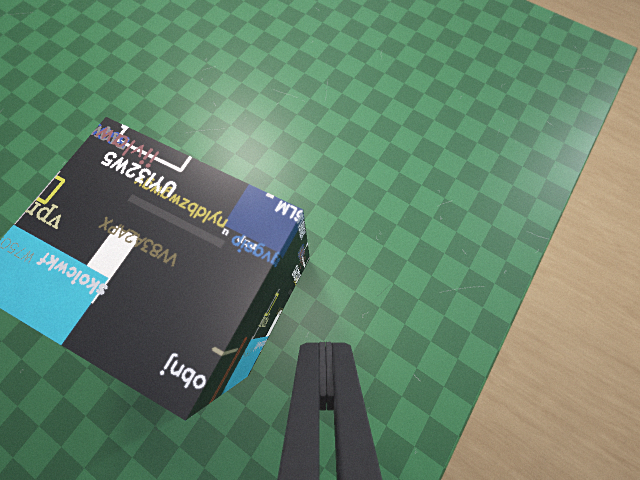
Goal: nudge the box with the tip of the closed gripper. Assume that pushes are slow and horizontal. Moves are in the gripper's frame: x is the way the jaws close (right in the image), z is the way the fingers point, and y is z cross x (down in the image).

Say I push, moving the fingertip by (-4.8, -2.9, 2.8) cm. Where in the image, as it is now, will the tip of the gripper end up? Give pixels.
(209, 246)

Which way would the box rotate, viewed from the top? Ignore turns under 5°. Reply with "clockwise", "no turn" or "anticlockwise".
anticlockwise

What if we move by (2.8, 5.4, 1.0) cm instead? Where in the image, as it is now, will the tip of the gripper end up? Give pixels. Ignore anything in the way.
(380, 412)

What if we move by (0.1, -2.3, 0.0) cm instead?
(328, 300)
